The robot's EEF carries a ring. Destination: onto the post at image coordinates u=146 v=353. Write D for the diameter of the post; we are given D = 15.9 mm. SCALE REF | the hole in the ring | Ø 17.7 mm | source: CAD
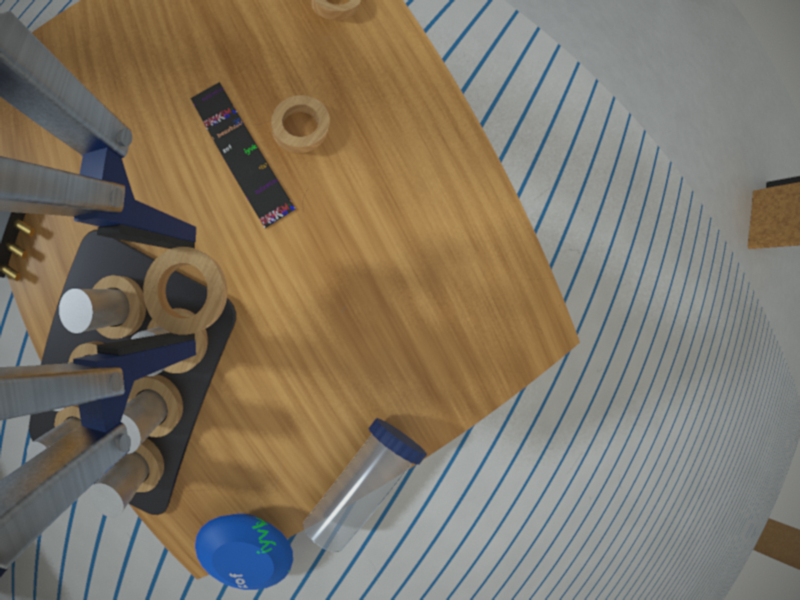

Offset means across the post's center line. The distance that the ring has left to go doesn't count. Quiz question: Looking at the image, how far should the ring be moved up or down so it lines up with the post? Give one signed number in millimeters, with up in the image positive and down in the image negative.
-17.1 mm
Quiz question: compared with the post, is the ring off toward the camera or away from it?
Toward it
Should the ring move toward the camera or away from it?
away
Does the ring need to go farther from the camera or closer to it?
Farther from the camera, by 21.7 mm.
